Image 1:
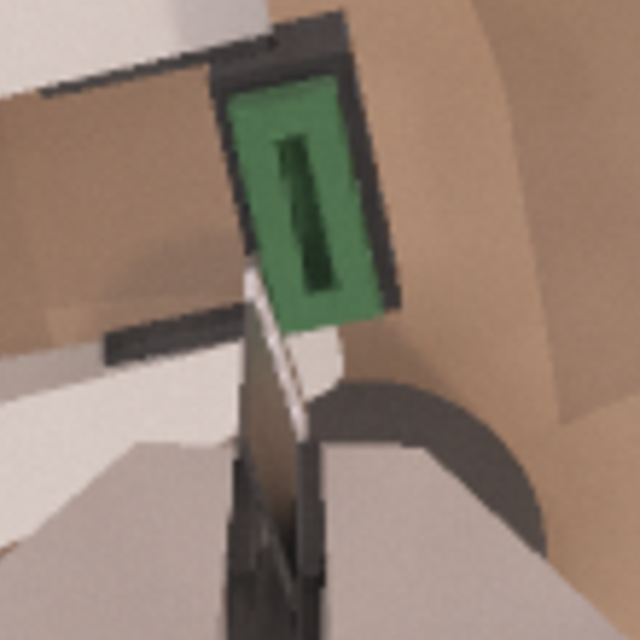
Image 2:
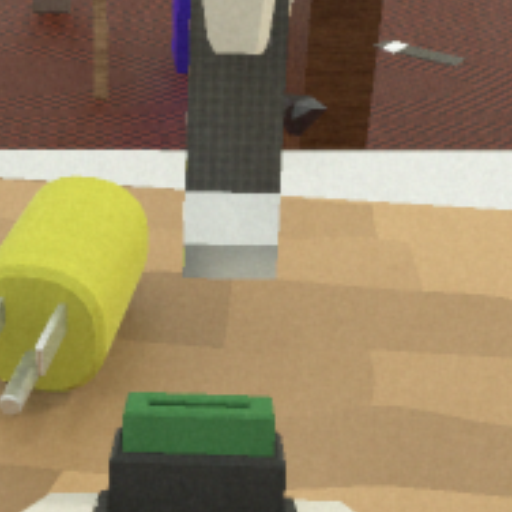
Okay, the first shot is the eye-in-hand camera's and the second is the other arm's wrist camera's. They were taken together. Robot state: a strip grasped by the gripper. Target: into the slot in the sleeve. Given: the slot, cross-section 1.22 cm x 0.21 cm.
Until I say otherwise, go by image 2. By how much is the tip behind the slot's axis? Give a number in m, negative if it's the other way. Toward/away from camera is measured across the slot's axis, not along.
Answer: -0.003

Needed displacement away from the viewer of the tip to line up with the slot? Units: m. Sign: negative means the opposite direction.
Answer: 0.003

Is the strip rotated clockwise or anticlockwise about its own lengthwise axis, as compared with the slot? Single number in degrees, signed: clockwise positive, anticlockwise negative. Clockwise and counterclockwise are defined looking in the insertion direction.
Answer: -5

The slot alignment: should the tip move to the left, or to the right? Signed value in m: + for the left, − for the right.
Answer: 0.003

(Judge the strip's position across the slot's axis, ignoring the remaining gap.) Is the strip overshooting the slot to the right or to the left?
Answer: right

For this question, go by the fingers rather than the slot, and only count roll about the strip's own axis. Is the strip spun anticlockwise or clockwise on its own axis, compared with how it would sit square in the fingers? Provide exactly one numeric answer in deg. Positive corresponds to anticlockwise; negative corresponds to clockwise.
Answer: 18
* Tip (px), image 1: x=275, y=327
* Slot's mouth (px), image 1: x=306, y=215
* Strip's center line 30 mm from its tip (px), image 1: x=271, y=491
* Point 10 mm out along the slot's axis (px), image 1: x=307, y=252
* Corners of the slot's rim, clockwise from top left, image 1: x=275, y=141, x=303, y=135, x=336, y=288, x=308, y=294
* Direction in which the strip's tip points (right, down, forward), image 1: [-0.03, -0.19, 0.98]
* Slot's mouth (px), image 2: x=199, y=403
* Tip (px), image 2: x=229, y=277
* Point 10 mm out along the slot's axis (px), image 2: x=202, y=324
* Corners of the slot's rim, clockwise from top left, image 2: x=150, y=398, x=249, y=402, x=249, y=407, x=149, y=404
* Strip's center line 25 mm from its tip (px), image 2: x=237, y=57
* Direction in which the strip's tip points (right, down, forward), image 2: [-0.03, 0.97, 0.24]
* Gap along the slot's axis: 0.016 m
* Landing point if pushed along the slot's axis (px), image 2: x=224, y=411
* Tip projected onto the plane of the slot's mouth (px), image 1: x=277, y=259

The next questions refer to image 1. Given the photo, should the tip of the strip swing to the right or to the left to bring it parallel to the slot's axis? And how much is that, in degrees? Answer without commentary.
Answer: 0°

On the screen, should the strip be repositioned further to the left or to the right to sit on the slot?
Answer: It should be repositioned further to the right.
